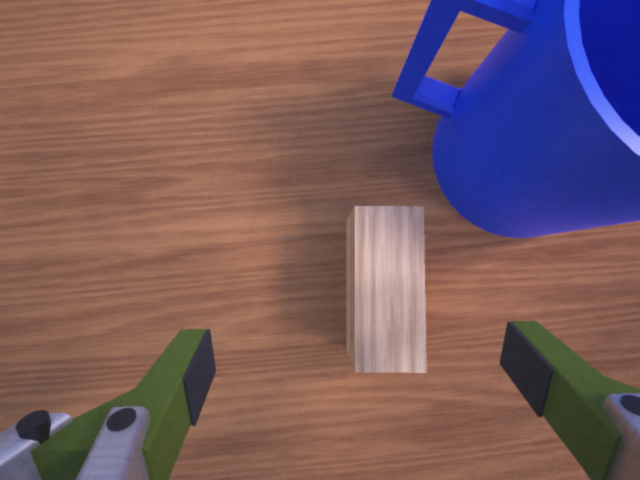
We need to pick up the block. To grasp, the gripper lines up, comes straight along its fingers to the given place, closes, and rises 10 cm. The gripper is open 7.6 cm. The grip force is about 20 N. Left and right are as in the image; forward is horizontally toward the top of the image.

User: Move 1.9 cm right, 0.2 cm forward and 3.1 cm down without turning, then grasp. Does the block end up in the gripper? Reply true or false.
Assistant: false
